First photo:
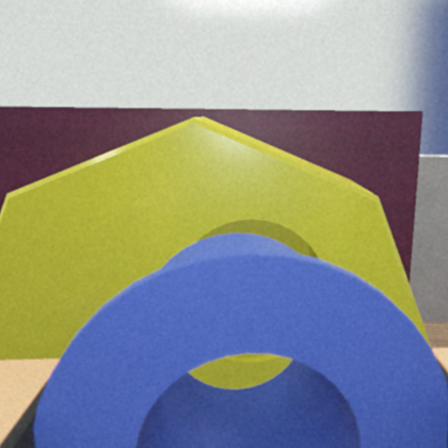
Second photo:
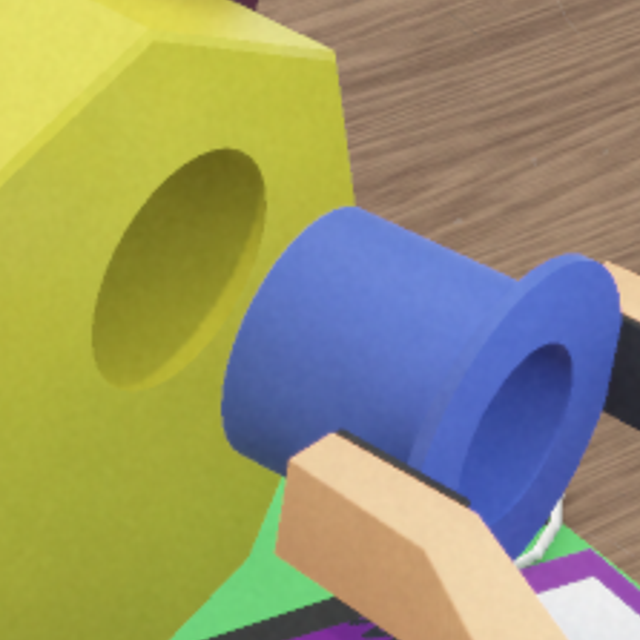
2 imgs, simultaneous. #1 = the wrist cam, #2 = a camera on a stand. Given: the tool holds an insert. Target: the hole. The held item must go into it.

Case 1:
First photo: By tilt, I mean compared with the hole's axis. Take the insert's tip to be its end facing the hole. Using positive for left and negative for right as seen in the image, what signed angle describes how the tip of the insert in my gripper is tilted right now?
3.3°
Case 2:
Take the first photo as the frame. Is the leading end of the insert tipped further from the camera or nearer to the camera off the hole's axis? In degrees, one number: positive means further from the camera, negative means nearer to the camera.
0.5
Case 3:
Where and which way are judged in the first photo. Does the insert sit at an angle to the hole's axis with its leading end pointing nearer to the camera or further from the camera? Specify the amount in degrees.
0.5 degrees further
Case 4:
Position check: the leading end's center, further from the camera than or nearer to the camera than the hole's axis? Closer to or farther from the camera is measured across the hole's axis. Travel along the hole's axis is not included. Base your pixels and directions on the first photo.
Nearer
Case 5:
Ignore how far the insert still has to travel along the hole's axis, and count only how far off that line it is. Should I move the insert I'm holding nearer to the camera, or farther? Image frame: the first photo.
I should move it farther.
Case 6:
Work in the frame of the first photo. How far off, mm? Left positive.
3.2 mm
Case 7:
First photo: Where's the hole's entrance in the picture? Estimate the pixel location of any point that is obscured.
(251, 292)
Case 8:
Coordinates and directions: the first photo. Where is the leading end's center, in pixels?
(236, 326)
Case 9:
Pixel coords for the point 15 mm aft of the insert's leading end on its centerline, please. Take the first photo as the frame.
(241, 371)
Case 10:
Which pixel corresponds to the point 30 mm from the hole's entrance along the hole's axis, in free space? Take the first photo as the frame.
(255, 363)
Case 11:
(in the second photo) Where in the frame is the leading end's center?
(303, 332)
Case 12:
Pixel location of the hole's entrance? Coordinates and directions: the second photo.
(180, 270)
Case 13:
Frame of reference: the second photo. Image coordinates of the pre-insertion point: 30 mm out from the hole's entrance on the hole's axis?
(359, 368)
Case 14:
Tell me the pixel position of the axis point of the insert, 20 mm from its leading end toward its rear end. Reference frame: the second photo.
(433, 396)
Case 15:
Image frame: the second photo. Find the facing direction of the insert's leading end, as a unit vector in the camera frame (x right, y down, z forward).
[-0.74, -0.39, 0.55]
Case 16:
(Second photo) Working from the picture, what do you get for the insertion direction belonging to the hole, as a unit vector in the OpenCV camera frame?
[-0.70, -0.42, 0.58]
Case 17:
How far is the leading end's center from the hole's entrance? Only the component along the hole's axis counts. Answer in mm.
22.8 mm
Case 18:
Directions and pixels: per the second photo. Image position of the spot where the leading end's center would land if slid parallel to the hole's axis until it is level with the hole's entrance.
(168, 259)
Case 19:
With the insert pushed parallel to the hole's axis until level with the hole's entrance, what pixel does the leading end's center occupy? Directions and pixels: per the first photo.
(237, 280)
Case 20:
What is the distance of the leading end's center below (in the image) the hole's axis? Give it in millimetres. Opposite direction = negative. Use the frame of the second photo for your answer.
-0.6
